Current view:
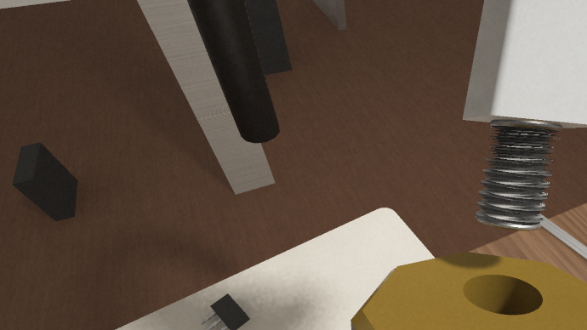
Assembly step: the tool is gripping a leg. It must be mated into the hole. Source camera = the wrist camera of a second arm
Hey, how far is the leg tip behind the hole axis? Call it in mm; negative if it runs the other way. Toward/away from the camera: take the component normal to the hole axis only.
12.7

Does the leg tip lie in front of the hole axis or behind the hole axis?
Behind

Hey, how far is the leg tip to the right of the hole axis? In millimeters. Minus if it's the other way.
-0.8

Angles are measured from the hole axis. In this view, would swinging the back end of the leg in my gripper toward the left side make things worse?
No

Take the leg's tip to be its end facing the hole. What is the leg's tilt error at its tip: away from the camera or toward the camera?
The tip is off by 7° toward the camera.

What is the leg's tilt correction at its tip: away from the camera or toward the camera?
The tip needs 7° away from the camera.

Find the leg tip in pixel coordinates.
(507, 222)

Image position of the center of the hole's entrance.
(501, 292)

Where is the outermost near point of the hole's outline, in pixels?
(499, 313)

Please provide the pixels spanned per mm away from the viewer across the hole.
2.2

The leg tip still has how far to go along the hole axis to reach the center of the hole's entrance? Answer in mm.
12.1 mm

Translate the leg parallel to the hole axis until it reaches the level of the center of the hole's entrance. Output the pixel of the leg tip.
(501, 267)
